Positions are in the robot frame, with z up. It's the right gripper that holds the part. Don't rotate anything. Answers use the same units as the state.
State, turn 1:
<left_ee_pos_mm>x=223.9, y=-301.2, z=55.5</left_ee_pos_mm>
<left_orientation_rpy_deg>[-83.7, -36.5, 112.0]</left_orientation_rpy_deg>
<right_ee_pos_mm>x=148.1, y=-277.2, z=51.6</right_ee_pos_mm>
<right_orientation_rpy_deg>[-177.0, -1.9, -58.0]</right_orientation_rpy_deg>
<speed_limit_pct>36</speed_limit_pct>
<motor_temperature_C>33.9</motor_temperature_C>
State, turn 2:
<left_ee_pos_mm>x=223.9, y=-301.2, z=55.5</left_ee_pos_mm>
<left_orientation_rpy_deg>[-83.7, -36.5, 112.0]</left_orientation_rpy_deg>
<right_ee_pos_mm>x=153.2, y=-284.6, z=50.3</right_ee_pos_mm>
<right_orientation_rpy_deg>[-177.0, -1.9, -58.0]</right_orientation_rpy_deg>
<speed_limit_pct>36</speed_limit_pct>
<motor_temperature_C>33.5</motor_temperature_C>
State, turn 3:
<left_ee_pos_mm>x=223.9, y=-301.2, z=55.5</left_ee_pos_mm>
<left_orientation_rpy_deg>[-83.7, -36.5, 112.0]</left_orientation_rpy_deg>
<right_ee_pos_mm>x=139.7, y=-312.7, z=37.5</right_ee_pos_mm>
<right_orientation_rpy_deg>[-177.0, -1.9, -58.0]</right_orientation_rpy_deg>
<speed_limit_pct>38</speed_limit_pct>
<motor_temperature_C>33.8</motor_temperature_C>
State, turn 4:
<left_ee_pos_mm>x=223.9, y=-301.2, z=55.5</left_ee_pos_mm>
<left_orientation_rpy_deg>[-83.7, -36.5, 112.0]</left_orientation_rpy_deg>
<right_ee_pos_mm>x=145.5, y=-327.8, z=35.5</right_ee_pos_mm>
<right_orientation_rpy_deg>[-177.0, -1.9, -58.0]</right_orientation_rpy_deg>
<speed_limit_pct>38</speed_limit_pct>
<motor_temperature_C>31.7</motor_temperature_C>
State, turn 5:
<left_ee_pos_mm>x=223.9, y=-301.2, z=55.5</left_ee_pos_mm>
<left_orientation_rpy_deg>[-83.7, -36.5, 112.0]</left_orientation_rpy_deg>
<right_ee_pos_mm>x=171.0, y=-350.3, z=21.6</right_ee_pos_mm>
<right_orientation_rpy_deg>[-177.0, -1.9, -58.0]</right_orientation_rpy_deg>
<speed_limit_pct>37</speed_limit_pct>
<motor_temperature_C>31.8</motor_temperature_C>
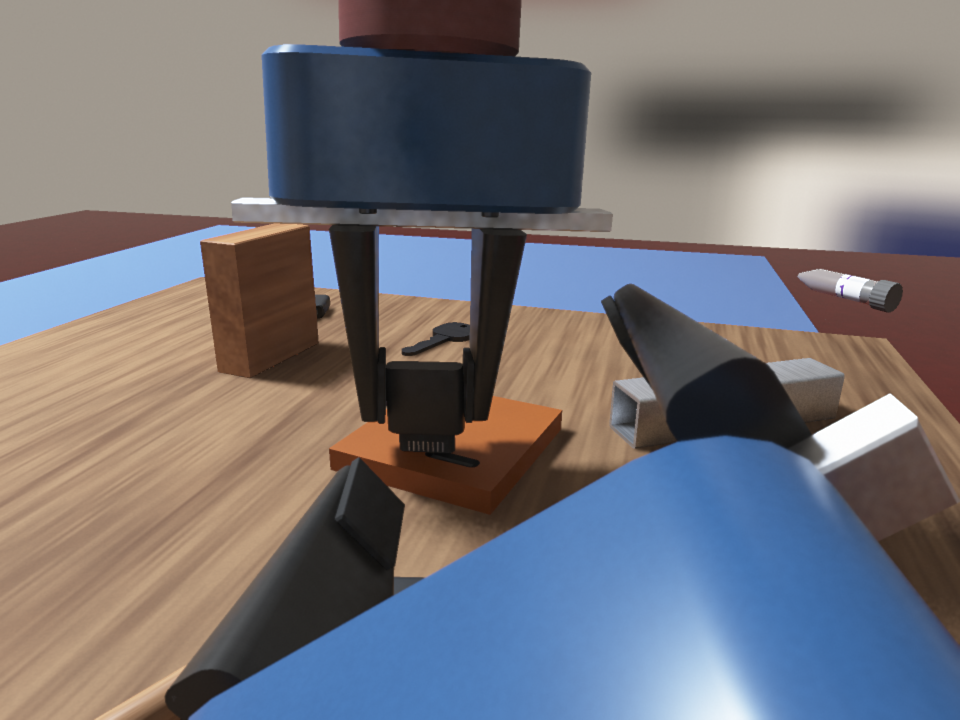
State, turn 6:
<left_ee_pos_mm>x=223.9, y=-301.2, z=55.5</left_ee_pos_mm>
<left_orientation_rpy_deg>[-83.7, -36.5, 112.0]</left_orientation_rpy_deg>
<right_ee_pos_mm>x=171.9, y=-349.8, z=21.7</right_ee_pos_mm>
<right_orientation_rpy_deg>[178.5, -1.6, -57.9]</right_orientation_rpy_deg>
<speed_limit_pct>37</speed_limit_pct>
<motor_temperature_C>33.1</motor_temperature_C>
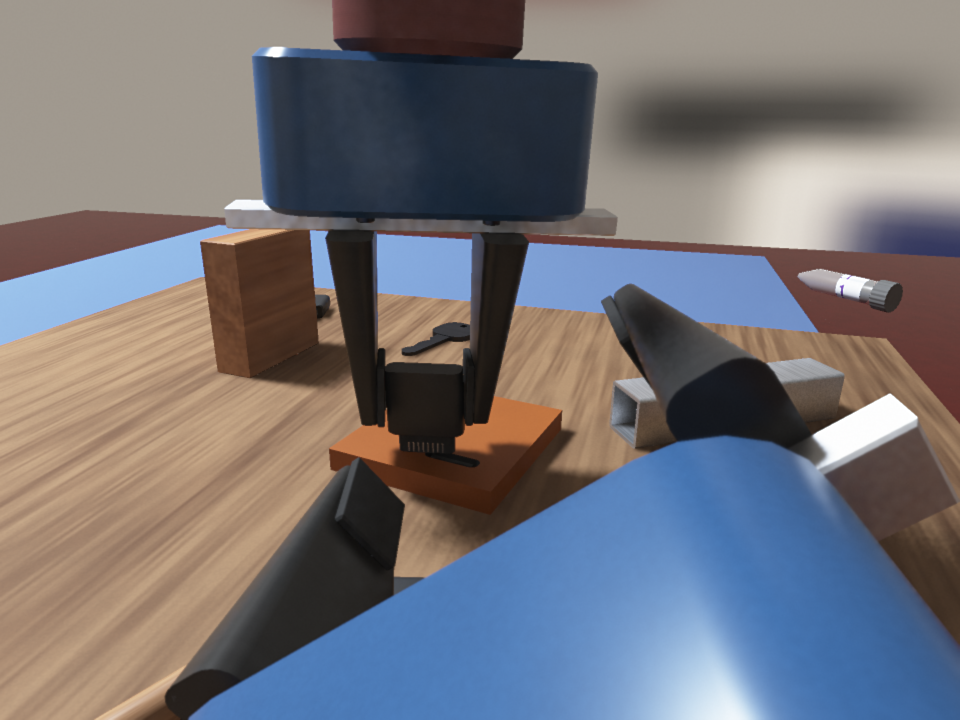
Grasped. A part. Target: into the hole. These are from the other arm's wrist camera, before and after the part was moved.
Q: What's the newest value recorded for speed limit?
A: 37%
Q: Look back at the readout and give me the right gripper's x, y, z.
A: x=171.9, y=-349.8, z=21.7
